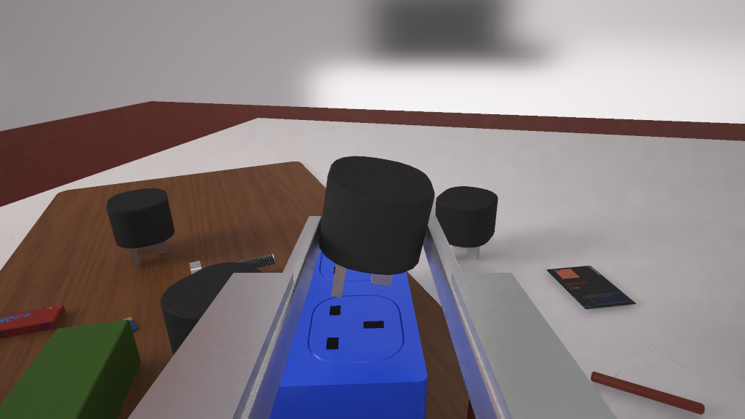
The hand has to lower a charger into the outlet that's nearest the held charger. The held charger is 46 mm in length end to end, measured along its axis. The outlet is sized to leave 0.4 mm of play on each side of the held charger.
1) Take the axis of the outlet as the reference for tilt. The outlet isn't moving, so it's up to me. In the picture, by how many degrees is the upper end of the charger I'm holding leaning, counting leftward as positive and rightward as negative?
-10°
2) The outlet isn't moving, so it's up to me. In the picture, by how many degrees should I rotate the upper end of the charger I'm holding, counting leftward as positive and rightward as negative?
10°
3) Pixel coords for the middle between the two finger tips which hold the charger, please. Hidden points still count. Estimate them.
(372, 228)
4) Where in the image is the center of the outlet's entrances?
(356, 325)
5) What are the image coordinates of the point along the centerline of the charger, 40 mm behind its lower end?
(379, 190)
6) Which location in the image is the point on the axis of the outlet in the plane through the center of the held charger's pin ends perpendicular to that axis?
(354, 280)
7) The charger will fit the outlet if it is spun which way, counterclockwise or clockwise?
counterclockwise
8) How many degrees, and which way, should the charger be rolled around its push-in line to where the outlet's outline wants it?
2° counterclockwise.
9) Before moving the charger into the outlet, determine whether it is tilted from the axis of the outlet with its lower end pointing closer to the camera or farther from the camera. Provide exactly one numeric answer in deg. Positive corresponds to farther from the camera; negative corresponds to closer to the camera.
2
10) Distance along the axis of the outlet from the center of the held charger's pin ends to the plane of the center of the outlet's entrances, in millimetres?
22 mm
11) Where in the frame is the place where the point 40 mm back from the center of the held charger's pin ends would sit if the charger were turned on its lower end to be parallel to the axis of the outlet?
(359, 188)
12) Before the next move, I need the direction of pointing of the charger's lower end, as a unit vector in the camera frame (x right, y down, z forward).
[-0.17, 0.90, 0.40]
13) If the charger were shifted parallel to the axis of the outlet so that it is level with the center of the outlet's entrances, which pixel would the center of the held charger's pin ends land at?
(363, 325)
